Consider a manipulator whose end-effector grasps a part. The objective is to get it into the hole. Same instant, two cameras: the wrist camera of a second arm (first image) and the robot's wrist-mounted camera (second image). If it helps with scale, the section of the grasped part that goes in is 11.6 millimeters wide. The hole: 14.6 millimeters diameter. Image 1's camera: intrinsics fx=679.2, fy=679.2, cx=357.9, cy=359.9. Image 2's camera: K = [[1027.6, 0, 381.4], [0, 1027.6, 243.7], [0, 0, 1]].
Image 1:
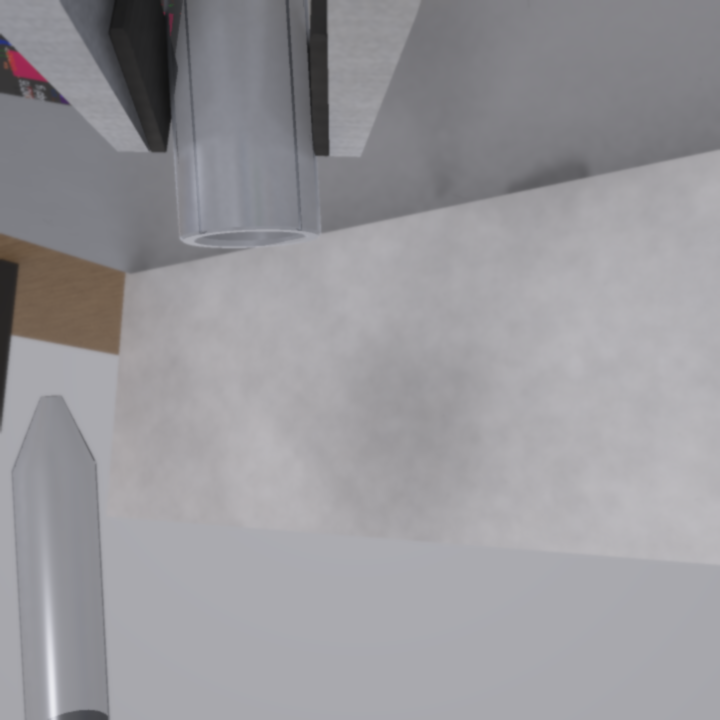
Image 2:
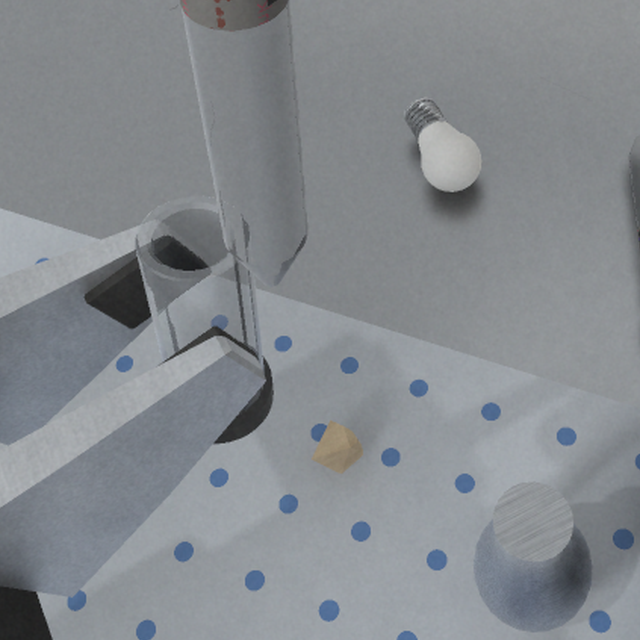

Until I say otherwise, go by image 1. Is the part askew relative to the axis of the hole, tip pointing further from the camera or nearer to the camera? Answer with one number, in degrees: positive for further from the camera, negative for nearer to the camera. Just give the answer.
2
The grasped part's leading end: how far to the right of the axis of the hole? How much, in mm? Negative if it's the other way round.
-29.5
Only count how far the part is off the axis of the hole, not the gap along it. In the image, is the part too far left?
Yes
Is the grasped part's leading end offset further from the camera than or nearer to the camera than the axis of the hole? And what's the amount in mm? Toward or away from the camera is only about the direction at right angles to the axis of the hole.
further, 10.4 mm
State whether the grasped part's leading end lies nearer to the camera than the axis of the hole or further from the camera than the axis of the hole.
further
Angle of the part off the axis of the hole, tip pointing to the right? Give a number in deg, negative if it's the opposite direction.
1
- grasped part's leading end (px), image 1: (51, 396)
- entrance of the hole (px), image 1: (251, 239)
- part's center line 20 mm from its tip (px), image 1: (58, 530)
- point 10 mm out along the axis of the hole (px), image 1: (256, 308)
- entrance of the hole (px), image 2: (192, 235)
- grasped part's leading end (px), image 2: (271, 278)
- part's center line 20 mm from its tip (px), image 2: (259, 185)
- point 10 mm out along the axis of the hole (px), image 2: (185, 197)
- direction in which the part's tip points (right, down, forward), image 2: [0.00, 0.63, 0.78]
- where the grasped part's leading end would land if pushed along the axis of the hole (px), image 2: (278, 361)
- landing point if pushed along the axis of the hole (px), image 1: (39, 252)
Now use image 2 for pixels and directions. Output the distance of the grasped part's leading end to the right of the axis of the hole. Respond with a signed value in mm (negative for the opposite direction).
11.5
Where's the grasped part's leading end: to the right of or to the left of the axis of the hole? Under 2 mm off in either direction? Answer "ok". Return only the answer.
right
